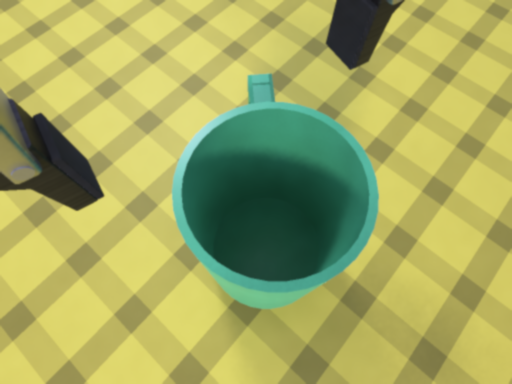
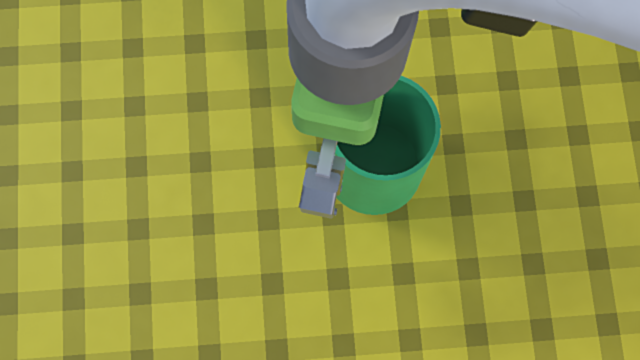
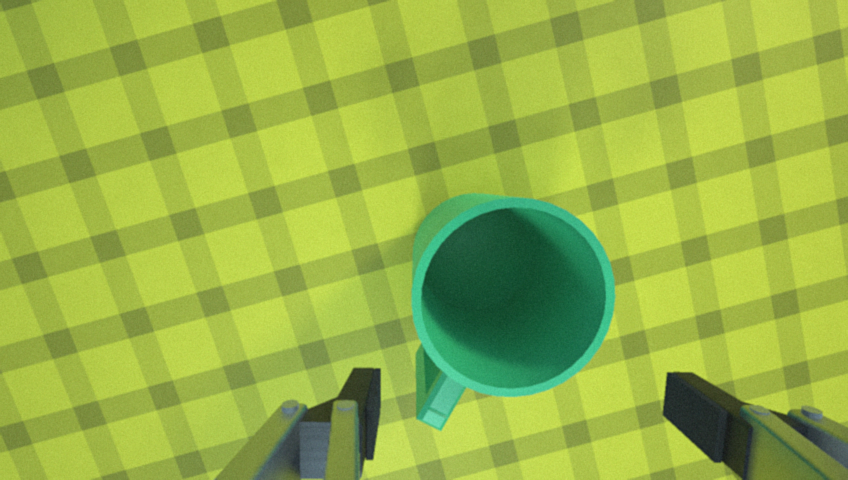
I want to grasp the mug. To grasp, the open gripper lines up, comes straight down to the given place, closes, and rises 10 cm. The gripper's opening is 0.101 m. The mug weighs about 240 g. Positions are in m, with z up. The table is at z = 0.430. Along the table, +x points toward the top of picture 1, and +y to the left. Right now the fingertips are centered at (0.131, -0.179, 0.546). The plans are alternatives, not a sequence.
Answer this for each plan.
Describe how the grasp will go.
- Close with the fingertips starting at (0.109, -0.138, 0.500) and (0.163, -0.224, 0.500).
It's held firmly, and lifts cleanly.
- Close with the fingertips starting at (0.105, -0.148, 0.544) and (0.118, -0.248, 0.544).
The fingers miss it, and close on air.
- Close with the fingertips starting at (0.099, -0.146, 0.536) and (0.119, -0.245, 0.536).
The fingers miss it, and close on air.
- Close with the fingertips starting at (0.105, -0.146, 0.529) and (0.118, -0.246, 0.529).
It's held firmly, and lifts cleanly.
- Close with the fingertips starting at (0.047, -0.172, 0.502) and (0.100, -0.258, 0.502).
It slips out as the fingers close.
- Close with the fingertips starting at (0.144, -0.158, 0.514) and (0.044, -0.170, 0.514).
It slips out as the fingers close.
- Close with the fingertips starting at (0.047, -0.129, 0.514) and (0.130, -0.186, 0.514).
A finger hits the mug on the way in.
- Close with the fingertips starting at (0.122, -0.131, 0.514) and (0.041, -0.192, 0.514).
A finger catches its edge, and pushes it aside.
